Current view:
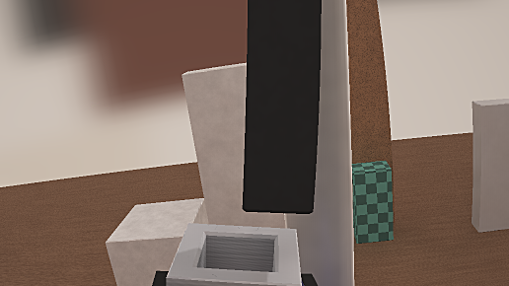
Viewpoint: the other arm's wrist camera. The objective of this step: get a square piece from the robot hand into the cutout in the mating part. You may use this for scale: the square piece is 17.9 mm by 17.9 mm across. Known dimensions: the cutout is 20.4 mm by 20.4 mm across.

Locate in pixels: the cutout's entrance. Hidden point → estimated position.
[238, 250]
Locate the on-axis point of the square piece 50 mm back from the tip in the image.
[282, 17]
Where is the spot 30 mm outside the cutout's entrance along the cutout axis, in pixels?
[241, 144]
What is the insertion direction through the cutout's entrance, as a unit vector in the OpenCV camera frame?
[0.00, 0.94, 0.35]
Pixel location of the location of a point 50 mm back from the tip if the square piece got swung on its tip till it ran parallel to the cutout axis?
[283, 14]
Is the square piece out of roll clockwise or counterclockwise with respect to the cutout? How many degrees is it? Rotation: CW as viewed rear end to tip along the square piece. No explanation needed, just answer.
Counterclockwise, 2°
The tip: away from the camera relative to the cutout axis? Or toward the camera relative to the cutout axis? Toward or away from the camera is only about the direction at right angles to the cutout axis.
Away
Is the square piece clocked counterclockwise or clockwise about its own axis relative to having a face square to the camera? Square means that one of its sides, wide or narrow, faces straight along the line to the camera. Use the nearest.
Counterclockwise
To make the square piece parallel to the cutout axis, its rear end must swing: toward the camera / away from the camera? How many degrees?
Toward, 9°
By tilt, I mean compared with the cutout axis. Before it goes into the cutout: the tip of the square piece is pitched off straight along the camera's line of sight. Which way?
Toward the lens
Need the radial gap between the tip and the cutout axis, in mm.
9.9 mm
